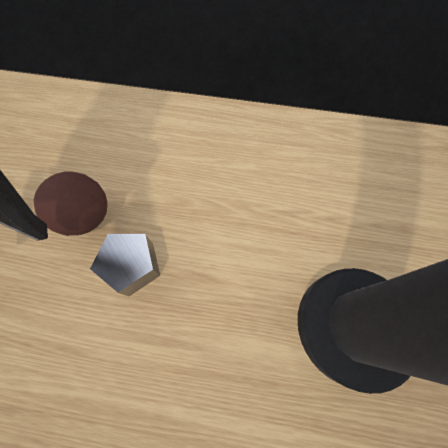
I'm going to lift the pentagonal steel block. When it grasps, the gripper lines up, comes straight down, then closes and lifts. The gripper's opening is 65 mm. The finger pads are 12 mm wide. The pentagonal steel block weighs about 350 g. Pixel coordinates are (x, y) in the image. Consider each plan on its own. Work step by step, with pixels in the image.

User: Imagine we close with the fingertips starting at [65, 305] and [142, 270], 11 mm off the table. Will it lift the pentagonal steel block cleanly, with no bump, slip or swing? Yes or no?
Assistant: Way in: a finger hits the pentagonal steel block at [134, 260].
Answer: No

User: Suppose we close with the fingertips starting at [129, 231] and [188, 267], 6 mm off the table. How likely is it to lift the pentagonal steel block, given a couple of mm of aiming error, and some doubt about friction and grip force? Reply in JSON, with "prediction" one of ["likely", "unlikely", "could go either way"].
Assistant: Way in: clear.
The fingers overlap it by 21 mm from their tips.
They meet a corner or a slope.
That's too steep for friction to hold.
Answer: {"prediction": "unlikely"}

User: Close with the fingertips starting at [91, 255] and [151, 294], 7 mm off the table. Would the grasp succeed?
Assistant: Way in: clear.
The fingers overlap it by 20 mm from their tips.
Width at the pads: 40 mm
Once gripped, the pads press on it about 20° from head-on.
Weight: about 350 g
Center of mass: [128, 262], 11 mm horizontally from the middle of where it's gripped
The pads can hold that.
Answer: Yes

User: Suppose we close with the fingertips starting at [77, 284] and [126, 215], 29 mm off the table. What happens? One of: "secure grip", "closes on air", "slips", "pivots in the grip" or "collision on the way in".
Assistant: Way in: clear.
Between the pads: nothing. They close 3 mm short of it.
Answer: closes on air

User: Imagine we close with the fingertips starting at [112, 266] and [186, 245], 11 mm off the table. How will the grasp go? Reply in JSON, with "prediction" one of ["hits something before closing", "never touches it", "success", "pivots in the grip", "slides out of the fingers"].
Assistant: Way in: a finger hits the pentagonal steel block at [105, 268].
Answer: {"prediction": "hits something before closing"}

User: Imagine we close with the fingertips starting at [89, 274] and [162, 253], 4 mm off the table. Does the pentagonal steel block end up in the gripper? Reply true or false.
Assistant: Way in: clear.
The fingers overlap it by 23 mm from their tips.
Width at the pads: 47 mm
Once gripped, the pads press on it head-on.
Weight: about 350 g
Center of mass: [128, 262], 3 mm horizontally from the middle of where it's gripped
The pads can hold that.
Answer: true
